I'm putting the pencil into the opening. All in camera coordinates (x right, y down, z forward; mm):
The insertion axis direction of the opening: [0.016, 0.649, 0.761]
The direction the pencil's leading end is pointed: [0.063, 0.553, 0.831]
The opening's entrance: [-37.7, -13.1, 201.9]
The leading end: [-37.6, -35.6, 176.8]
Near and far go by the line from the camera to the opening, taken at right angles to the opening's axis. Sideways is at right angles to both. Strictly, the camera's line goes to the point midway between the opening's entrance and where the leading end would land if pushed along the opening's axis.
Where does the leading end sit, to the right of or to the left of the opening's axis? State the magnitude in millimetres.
0.9 mm right
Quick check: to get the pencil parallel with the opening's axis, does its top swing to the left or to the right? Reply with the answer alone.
Right
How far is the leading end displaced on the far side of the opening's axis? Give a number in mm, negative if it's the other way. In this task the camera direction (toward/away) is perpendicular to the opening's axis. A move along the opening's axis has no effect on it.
0.6
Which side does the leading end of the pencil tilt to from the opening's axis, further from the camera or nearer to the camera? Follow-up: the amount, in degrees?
6° further
